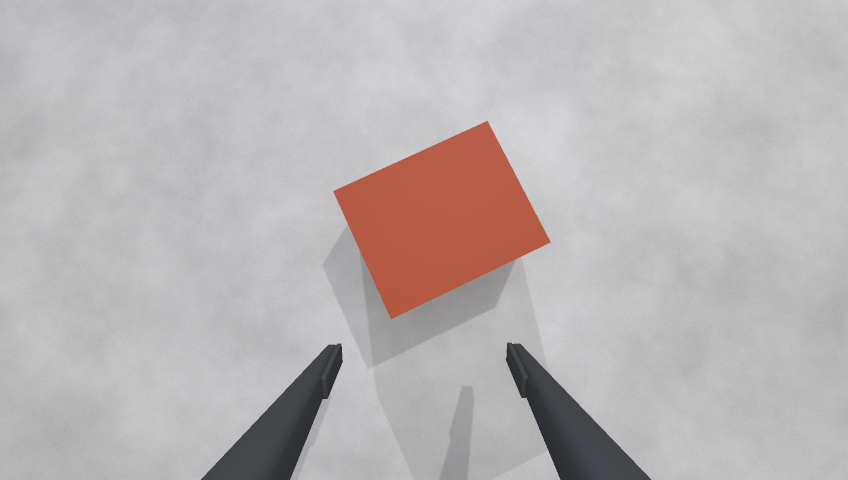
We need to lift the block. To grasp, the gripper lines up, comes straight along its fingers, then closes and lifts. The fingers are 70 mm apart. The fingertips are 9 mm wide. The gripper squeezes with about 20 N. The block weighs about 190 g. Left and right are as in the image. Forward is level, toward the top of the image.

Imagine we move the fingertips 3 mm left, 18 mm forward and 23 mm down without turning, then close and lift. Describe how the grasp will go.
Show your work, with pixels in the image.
Open fingertips: (348, 303) and (487, 303)
Their height above the table: 18 mm
Way in: clear.
The fingers overlap it by 22 mm from their tips.
They meet a corner or a slope.
That's too steep for friction to hold.
Answer: It slips out as the fingers close.

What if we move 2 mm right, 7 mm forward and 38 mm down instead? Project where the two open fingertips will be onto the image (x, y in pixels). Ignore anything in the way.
(363, 321) and (491, 321)
